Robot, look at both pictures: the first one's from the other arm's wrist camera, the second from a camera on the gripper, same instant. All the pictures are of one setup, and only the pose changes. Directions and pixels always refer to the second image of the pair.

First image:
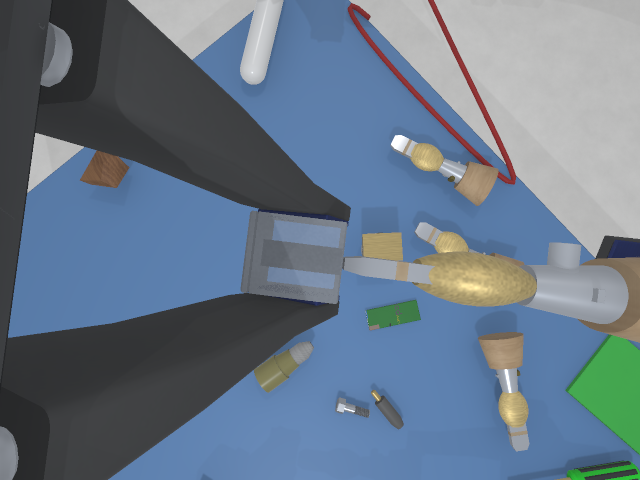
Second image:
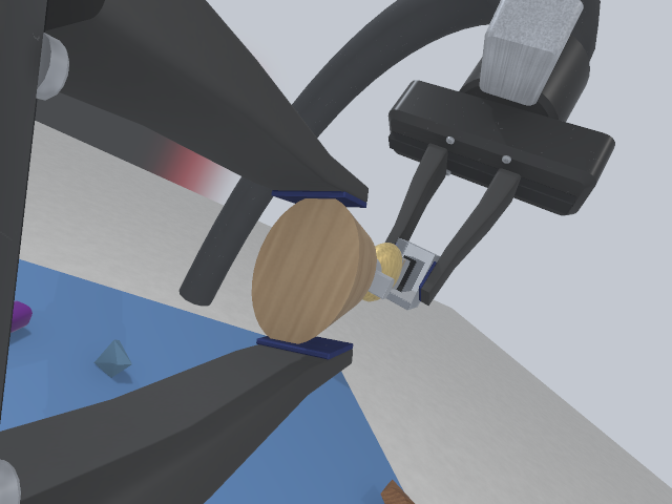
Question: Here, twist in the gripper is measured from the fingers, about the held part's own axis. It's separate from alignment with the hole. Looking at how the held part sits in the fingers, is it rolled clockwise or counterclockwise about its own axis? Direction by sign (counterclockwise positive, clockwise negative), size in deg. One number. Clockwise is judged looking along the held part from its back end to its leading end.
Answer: -21
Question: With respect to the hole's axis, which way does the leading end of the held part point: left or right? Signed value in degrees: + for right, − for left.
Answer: 0
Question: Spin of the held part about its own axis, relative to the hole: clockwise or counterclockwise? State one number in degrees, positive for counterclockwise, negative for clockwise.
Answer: 0
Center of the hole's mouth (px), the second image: x=402, y=273

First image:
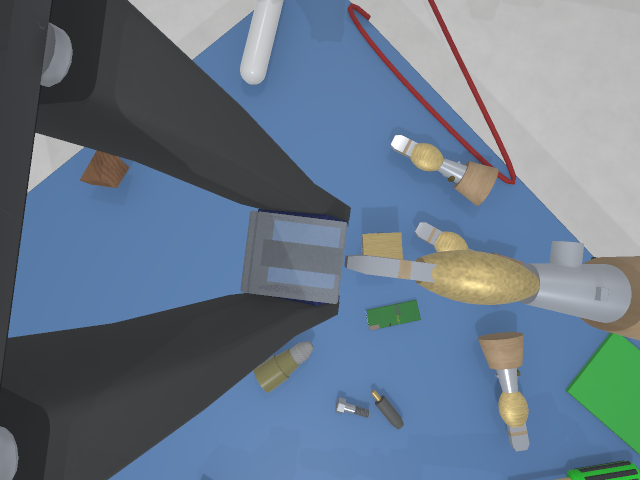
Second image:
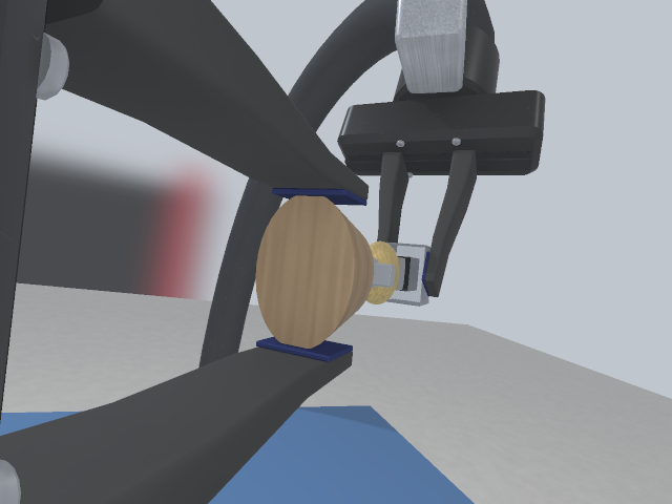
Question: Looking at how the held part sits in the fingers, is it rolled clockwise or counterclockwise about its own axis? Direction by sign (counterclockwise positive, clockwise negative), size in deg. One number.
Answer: 0
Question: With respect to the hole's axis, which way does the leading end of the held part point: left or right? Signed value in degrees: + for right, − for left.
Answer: 0
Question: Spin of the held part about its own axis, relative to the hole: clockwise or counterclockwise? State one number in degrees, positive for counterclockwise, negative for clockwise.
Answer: 0
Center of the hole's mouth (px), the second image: x=402, y=273

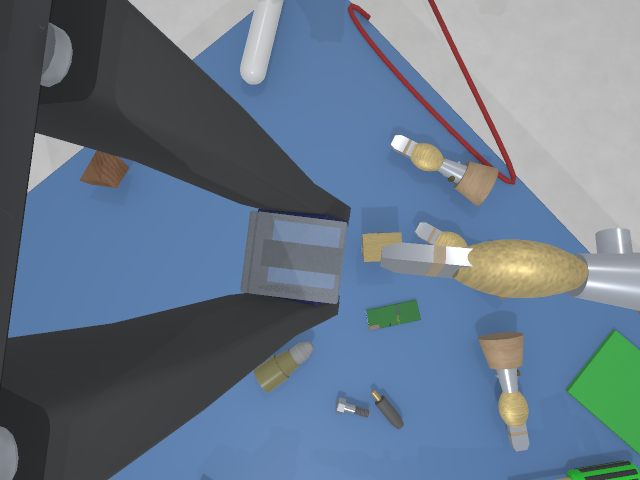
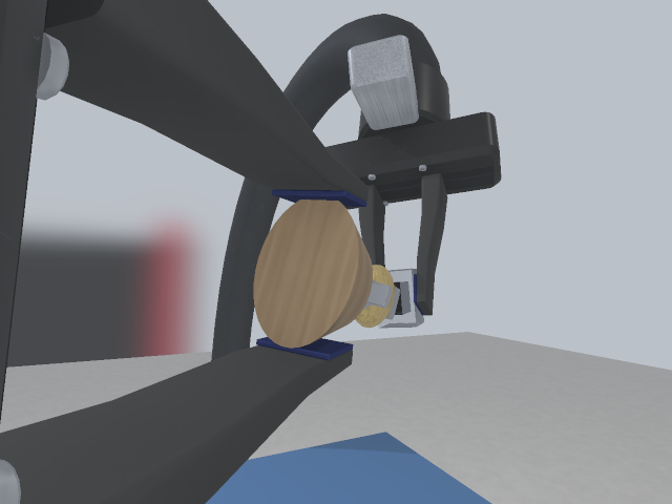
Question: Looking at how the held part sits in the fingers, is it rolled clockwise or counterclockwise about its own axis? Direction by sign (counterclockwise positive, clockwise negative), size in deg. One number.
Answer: -7
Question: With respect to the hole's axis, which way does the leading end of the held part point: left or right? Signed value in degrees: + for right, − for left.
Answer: -1
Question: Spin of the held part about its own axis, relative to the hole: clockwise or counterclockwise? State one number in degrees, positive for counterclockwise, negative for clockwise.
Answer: -17
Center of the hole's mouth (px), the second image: x=394, y=298

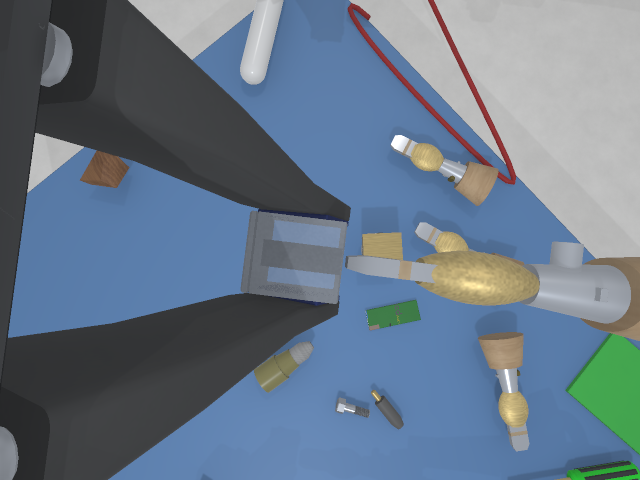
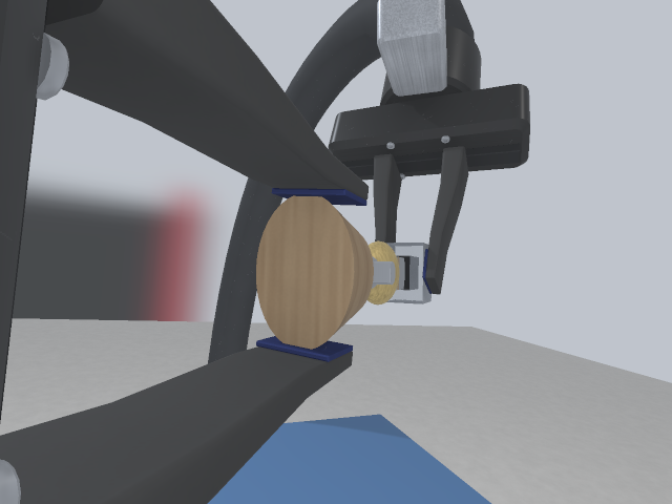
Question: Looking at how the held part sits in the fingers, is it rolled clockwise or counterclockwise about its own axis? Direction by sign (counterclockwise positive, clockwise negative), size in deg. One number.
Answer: 5
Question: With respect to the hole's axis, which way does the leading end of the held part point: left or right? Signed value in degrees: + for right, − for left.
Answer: 0
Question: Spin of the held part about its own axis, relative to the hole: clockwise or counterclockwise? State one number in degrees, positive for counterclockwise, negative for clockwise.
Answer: 0
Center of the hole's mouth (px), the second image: x=402, y=272

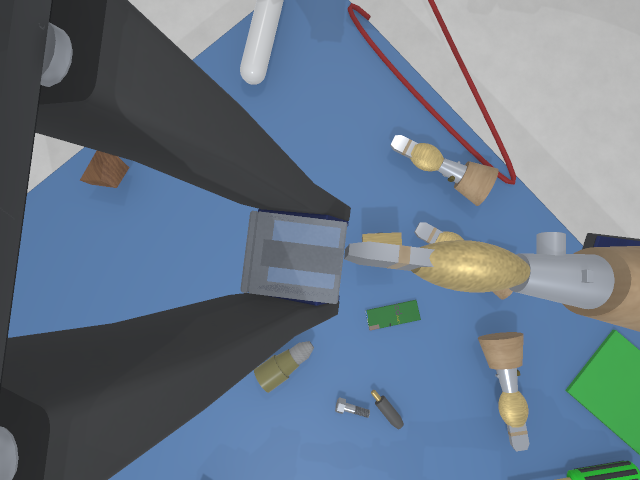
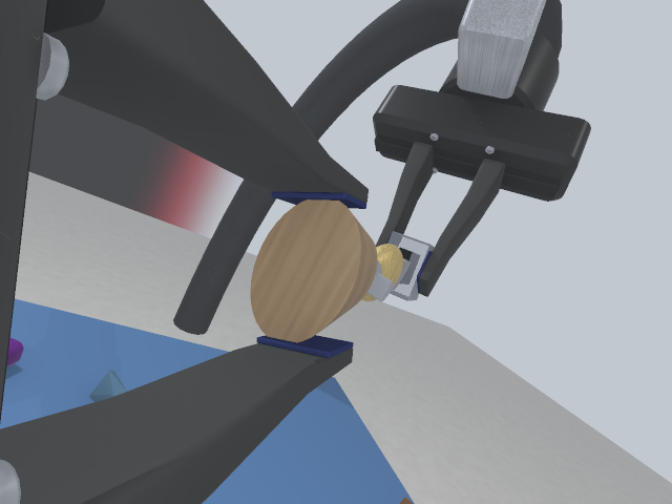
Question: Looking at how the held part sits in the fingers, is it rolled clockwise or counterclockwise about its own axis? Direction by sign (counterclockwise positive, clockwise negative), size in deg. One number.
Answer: -25
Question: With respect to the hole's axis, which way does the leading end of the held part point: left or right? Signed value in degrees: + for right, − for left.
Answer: 1
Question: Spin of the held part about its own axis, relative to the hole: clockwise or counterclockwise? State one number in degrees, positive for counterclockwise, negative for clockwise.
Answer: -9
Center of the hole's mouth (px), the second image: x=399, y=265
